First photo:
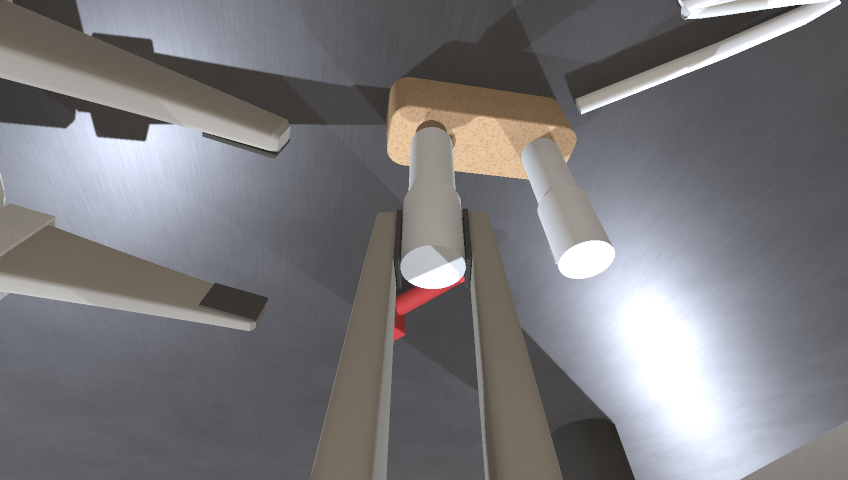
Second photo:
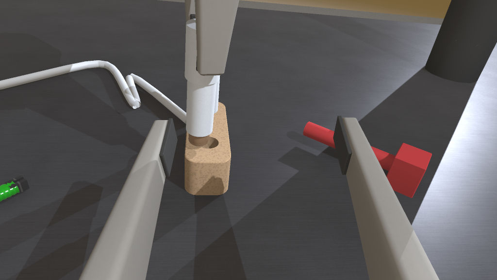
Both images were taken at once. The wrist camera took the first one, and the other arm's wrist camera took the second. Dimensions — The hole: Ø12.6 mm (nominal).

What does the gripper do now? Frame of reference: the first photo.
Tilt the grasped component's rear end 4° to the right, pivoting on its tip. Move the grasped component 2.5 mm to the right and 6.7 mm further from the camera. Then guide it straight in.
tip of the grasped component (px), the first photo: (431, 133)
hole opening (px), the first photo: (439, 141)
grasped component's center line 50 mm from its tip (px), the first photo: (432, 227)
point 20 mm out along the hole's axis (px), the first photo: (444, 172)
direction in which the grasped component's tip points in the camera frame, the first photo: [0.00, -0.70, 0.71]
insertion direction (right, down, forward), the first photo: [-0.06, -0.70, 0.72]
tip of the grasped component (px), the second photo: (198, 140)
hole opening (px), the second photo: (208, 142)
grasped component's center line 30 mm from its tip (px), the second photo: (201, 93)
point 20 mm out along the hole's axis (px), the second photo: (209, 112)
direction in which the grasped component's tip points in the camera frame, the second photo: [-0.13, 0.79, 0.59]
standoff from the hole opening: 4.4 mm
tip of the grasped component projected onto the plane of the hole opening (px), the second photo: (198, 146)
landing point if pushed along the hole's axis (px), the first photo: (430, 127)
